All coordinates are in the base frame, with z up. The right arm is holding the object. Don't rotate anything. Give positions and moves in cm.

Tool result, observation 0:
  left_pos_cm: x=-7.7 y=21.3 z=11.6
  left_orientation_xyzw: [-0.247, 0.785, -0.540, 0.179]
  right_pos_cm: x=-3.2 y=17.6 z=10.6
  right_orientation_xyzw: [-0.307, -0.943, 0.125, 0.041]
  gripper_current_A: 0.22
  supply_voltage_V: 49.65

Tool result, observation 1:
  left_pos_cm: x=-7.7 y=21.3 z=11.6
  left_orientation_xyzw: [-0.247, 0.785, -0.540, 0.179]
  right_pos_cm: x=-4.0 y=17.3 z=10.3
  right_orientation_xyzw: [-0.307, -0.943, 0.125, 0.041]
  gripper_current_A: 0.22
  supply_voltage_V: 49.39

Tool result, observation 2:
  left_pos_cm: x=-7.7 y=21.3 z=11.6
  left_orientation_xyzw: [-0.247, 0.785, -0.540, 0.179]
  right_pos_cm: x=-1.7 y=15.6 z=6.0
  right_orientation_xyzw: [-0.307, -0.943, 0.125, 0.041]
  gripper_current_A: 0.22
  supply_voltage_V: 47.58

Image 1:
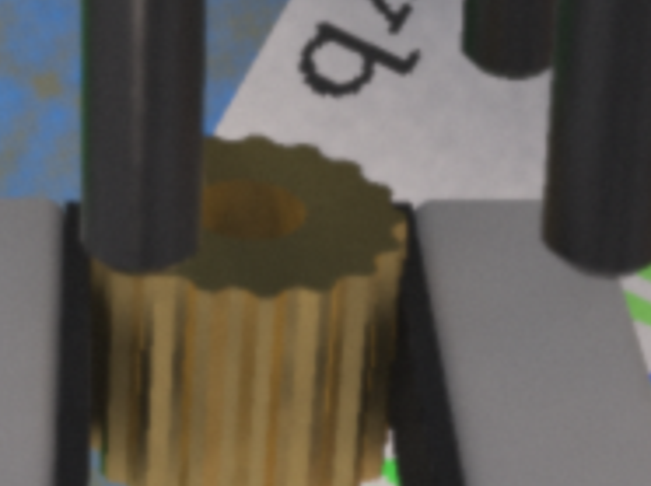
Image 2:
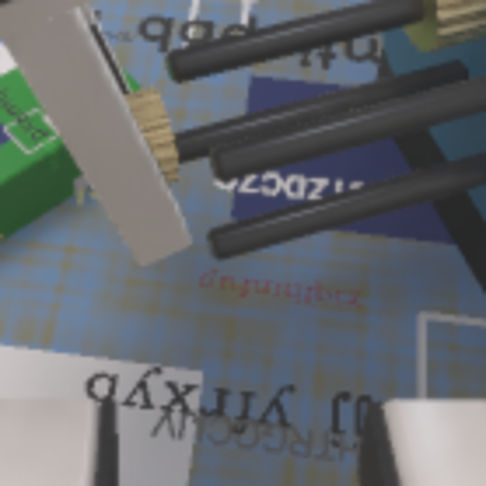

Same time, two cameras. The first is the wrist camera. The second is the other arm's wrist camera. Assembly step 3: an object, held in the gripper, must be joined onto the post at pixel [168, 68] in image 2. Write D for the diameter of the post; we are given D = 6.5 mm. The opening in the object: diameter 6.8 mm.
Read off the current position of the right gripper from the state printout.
x=-1.7 y=15.6 z=6.0
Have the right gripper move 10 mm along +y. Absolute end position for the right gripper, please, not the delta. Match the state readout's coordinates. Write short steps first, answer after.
Now at x=-1.7 y=15.6 z=6.0
Move by x=0.0 y=1.0 z=0.0
x: -1.7 + 0.0 = -1.7
y: 15.6 + 1.0 = 16.6
z: 6.0 + 0.0 = 6.0
=> x=-1.7 y=16.6 z=6.0
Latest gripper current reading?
0.22 A
